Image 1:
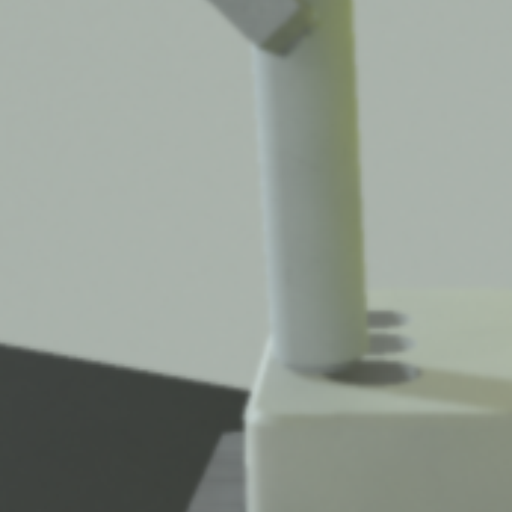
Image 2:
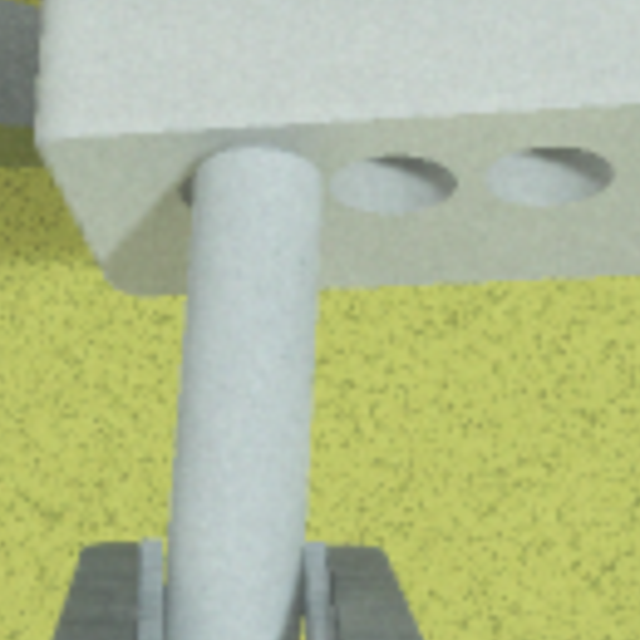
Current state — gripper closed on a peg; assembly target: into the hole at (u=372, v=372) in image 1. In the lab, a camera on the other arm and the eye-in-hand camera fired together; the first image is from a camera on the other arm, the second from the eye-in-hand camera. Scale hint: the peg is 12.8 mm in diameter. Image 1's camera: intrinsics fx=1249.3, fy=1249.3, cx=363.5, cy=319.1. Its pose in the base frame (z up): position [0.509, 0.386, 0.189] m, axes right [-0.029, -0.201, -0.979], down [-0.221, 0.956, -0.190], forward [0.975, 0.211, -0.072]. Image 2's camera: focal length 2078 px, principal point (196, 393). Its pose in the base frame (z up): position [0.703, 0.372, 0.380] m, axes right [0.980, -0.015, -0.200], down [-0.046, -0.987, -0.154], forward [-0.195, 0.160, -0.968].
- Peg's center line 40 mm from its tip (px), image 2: (235, 544)
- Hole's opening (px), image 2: (241, 193)
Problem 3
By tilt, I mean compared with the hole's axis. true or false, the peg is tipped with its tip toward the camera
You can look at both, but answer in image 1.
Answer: false
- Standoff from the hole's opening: 0.6 mm
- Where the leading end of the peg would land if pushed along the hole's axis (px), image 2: (260, 161)
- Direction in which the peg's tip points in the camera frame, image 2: [0.07, -0.92, 0.39]
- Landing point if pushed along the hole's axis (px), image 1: (321, 367)
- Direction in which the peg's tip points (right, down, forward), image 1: [0.04, 0.97, 0.26]
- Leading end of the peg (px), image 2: (260, 166)
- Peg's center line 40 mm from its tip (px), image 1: (304, 56)
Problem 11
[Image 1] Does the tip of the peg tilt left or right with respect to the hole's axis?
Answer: Right
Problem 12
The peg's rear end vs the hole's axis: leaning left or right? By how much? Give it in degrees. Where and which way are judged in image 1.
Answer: Left, 2 degrees
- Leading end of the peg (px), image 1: (321, 362)
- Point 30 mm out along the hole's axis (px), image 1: (371, 141)
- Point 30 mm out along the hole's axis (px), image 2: (235, 467)
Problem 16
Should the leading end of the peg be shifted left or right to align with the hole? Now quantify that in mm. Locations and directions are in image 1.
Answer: Right, 6.8 mm
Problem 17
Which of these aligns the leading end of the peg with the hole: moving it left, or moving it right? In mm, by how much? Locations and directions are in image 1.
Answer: Right, 6.8 mm
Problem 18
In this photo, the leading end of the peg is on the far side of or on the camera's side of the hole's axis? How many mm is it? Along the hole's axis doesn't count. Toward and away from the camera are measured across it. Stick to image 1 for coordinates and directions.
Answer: Far side, 3.1 mm
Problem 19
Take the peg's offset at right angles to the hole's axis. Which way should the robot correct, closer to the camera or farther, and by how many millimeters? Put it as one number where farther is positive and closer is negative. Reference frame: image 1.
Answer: -3.1 mm
